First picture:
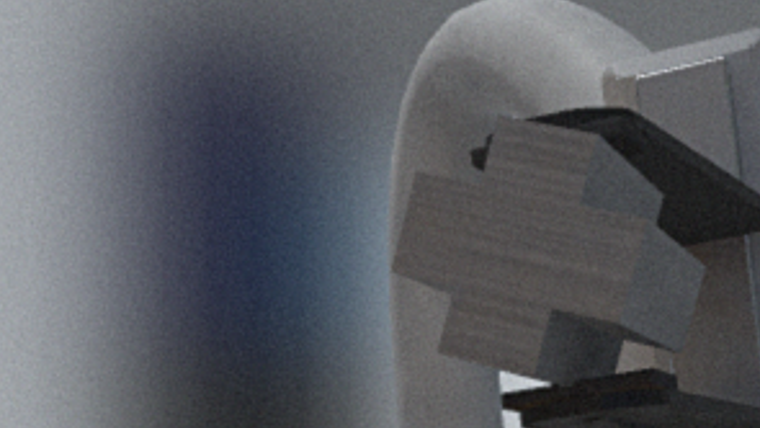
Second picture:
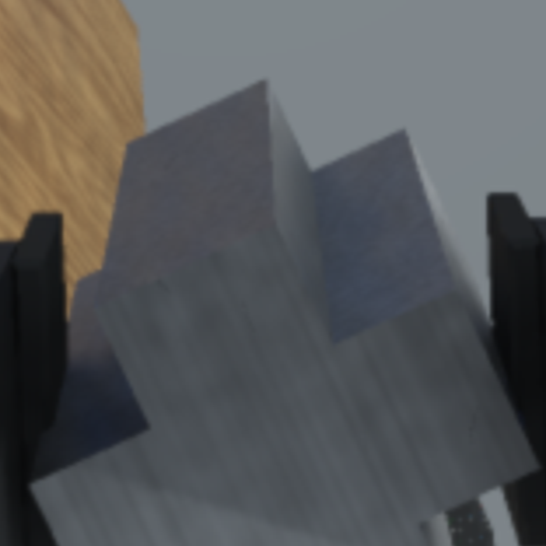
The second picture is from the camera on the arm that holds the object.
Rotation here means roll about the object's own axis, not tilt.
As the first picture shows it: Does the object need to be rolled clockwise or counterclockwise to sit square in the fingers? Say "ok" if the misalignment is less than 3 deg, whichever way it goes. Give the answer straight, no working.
Counterclockwise
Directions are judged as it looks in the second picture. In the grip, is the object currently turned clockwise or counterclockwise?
Counterclockwise
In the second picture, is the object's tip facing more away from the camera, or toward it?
Away
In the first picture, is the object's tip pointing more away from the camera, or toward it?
Toward
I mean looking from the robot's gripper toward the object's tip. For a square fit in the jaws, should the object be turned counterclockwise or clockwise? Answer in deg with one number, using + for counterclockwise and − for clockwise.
-22.6
